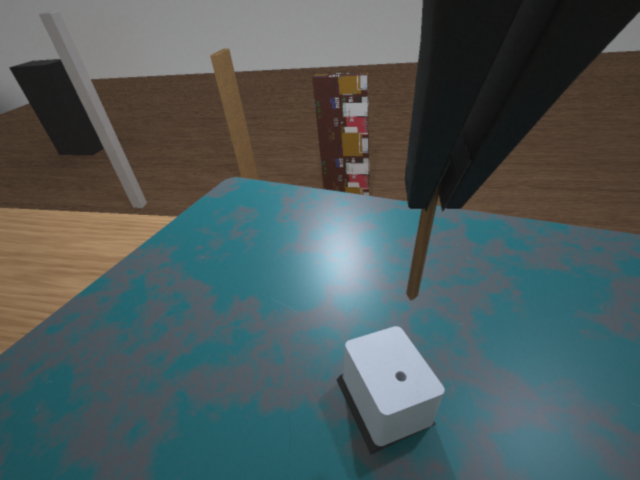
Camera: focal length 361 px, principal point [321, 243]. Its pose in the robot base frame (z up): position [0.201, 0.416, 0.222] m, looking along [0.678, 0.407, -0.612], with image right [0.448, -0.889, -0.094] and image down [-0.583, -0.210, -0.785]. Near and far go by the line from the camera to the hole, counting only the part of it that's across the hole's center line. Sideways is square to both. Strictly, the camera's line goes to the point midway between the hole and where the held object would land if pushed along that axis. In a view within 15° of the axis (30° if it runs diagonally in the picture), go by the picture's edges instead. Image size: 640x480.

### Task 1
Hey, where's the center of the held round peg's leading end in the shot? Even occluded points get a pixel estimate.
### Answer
[411, 299]
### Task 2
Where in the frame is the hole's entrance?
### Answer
[401, 376]
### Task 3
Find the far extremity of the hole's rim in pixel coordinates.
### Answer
[401, 371]
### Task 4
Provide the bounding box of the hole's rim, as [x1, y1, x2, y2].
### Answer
[395, 371, 406, 381]
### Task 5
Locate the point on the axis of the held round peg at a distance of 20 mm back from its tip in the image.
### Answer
[417, 264]
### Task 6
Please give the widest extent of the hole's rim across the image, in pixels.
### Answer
11
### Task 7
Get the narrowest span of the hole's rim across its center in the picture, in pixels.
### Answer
9
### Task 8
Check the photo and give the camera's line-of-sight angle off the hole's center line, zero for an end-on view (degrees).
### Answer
35.9
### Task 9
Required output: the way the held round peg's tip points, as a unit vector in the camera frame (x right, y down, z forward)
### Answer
[-0.02, 0.86, 0.51]
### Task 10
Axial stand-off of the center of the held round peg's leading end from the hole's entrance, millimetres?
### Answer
58.2 mm
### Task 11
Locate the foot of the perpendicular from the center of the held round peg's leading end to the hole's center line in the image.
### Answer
[417, 302]
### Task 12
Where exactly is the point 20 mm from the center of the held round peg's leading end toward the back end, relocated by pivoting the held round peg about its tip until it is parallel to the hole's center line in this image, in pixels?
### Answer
[417, 266]
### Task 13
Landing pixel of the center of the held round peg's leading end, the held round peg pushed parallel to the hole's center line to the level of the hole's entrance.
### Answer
[395, 373]
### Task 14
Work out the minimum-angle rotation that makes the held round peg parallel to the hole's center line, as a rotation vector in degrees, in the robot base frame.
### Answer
[1, -5, 0]
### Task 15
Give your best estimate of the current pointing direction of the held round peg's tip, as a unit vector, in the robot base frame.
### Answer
[-0.17, 0.05, -0.98]
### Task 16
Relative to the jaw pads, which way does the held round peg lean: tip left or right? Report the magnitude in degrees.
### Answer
1.4° left
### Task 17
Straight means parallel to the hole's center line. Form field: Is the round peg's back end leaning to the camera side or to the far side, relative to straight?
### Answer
The back end leans 5.2° to the far side.
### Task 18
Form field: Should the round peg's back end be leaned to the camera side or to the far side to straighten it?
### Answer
The back end should be leaned 5.2° to the camera side.
